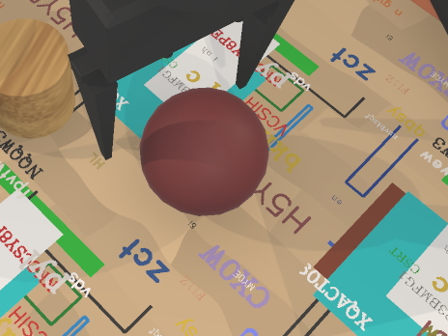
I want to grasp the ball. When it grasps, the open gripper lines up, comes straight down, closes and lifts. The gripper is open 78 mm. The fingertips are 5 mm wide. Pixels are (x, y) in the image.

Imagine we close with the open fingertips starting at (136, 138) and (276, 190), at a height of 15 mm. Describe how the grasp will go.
It's held firmly, and lifts cleanly.
